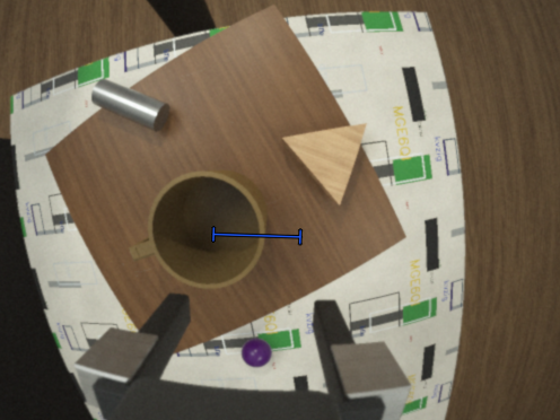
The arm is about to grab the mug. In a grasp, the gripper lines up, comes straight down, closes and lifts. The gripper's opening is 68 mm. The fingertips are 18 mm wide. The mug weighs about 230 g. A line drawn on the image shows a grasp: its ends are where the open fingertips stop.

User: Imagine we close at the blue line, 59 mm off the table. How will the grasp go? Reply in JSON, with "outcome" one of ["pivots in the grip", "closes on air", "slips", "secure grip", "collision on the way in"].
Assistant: {"outcome": "secure grip"}
